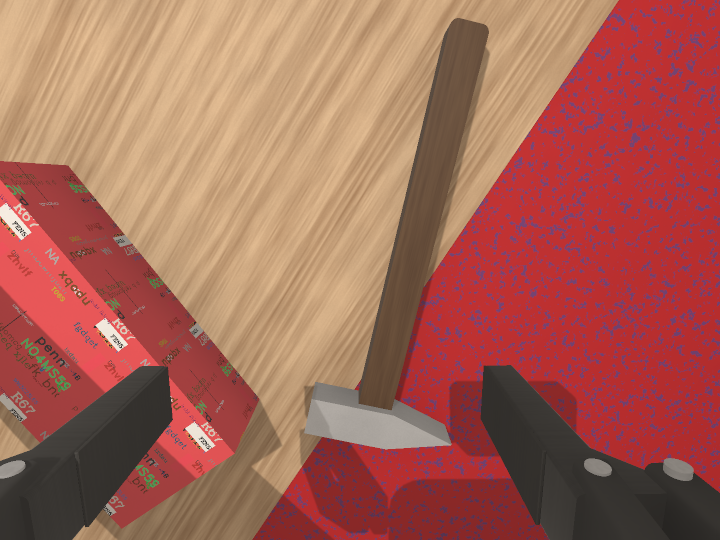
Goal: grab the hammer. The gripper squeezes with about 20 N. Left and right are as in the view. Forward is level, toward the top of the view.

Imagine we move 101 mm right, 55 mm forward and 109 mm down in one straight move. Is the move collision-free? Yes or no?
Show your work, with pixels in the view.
Path of the gripper's tip: (326, 392) to (527, 200)
Height above the table: 131 mm to 23 mm
Nothing is in the way.
Answer: Yes

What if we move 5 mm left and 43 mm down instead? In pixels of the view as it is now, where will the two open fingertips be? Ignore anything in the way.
(203, 343) and (440, 342)

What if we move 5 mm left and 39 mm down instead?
(199, 346) and (441, 346)
